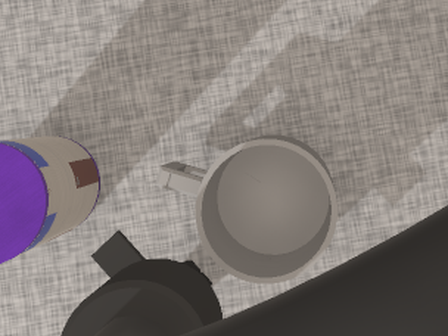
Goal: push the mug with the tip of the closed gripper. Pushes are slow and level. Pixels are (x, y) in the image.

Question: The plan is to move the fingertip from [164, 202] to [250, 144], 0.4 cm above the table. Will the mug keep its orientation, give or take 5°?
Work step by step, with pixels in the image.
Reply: In the image, it goes mostly right.
The center of mass is at [261, 199]. Projected to the push's height, it's at [264, 194].
The push's line passes above the center of mass.
Pushing right, above the center of mass, turns it clockwise.
Answer: No.
